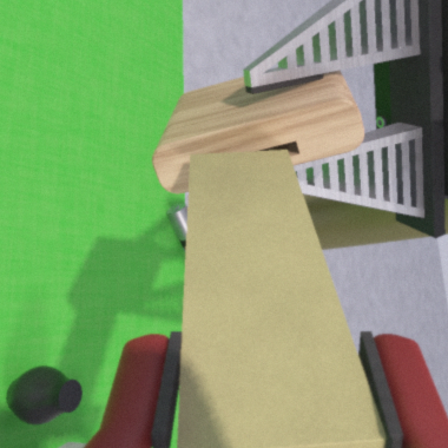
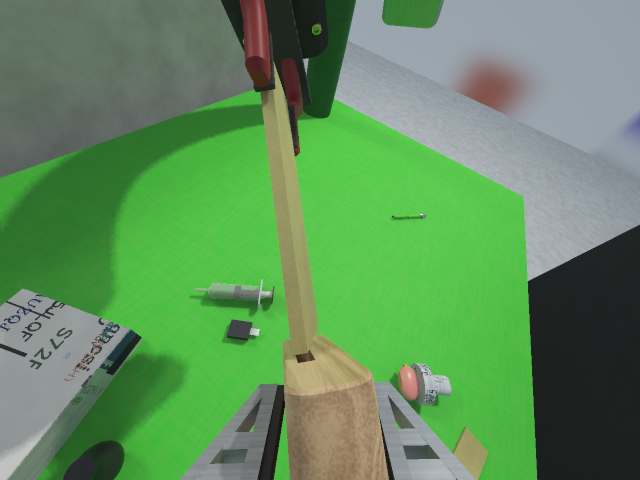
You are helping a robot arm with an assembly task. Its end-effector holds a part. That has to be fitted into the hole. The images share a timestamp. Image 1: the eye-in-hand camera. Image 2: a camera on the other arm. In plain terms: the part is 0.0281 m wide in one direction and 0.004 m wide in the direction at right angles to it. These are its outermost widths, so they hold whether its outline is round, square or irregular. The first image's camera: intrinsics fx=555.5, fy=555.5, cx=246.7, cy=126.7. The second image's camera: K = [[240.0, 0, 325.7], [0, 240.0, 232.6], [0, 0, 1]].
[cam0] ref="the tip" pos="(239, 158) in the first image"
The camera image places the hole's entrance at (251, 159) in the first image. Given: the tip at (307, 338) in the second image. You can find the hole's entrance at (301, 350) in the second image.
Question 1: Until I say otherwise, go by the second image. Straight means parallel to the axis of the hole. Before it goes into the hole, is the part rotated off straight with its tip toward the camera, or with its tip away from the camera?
It's rotated with its tip away from the camera.

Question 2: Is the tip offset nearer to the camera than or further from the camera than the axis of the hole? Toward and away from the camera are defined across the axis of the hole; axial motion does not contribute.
Further

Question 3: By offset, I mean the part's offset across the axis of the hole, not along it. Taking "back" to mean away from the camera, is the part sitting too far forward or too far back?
too far back

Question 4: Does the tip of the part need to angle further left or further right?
Further left

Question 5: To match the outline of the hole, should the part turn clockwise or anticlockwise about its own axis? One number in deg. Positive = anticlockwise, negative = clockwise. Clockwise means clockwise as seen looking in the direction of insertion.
15
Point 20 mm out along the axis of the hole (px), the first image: (249, 190)
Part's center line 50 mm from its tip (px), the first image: (254, 261)
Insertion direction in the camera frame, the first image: [0.03, -0.36, 0.93]
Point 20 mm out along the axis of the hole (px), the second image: (296, 282)
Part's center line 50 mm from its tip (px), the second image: (287, 187)
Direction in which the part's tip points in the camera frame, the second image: [0.15, 0.98, -0.15]
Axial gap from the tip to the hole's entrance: 2 mm
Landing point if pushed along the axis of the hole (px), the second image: (308, 347)
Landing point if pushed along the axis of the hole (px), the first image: (239, 154)

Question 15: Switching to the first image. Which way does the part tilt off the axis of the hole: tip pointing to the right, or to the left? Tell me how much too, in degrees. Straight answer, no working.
Left, 6 degrees

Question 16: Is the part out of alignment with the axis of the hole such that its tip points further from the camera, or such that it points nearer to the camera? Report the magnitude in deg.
Nearer, 1 degree
